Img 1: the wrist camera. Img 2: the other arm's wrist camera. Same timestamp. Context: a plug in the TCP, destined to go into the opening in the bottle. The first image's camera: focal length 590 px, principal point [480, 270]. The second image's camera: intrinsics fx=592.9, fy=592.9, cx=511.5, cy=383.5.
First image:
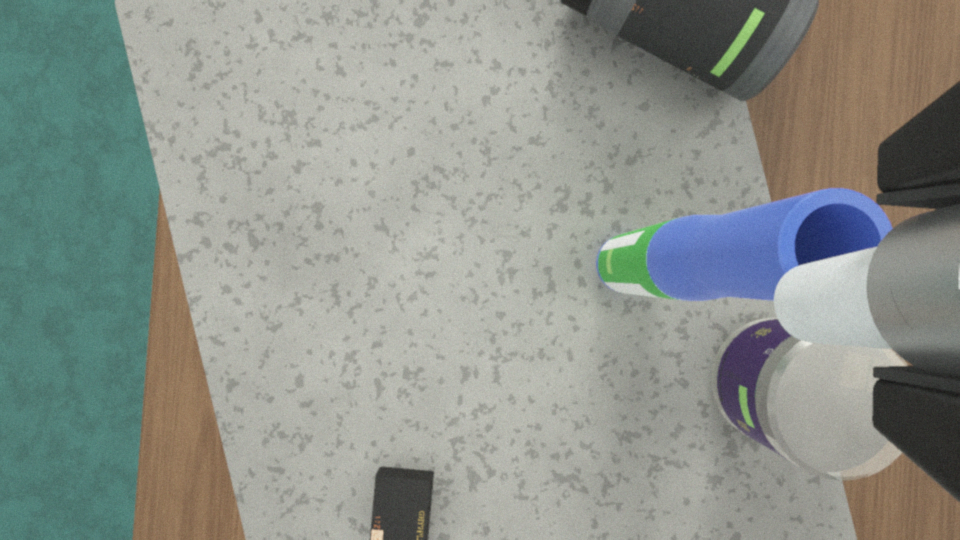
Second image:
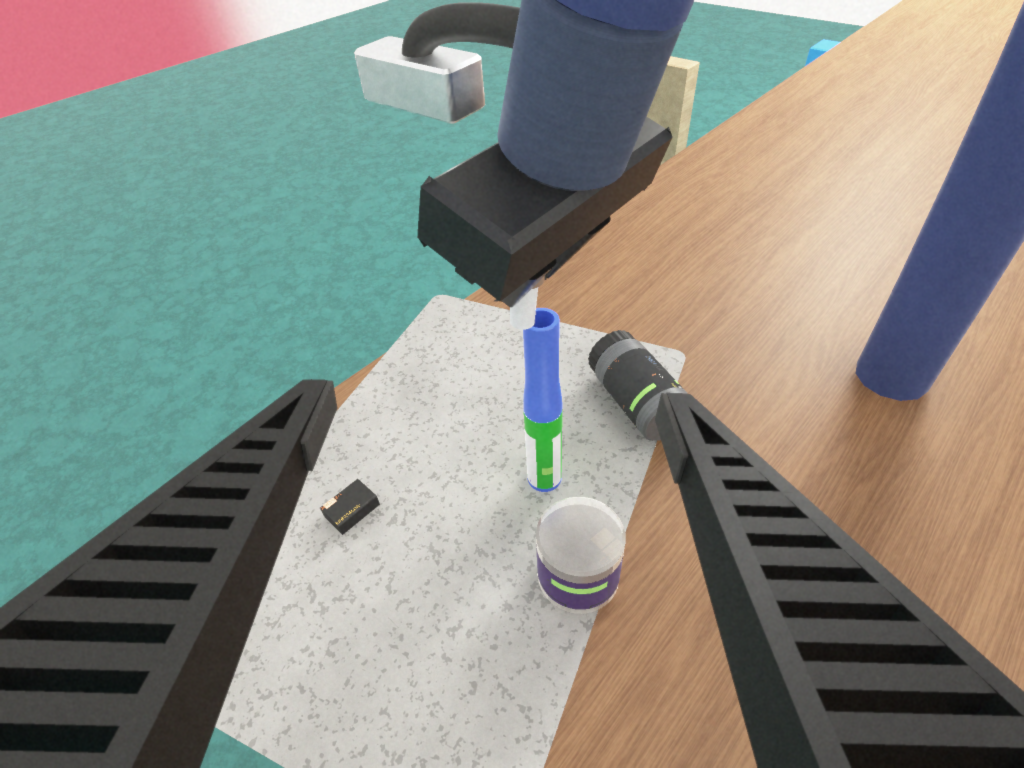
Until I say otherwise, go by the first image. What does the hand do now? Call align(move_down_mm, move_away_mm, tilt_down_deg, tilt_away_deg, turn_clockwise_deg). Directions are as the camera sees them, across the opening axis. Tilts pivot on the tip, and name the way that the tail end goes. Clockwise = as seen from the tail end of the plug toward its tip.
align(-10.0, 5.7, 5, -2, 0)
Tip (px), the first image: [812, 303]
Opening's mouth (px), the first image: [838, 246]
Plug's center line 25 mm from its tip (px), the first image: [924, 294]
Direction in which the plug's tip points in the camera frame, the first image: [-0.04, 0.10, 0.99]
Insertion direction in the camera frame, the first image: [0.00, 0.01, 1.00]
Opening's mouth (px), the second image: [540, 319]
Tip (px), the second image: [522, 322]
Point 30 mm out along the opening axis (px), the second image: [539, 275]
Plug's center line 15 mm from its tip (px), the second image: [523, 300]
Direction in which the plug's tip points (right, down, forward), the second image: [-0.03, 0.74, 0.68]
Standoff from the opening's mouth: 1.9 mm
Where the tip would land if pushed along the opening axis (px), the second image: [522, 324]
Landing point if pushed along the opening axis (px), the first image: [806, 302]

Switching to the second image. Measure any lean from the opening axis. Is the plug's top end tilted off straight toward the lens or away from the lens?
Away from the lens, 3 degrees.

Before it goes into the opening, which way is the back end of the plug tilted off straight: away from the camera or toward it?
The back end is tilted 3° away from the camera.
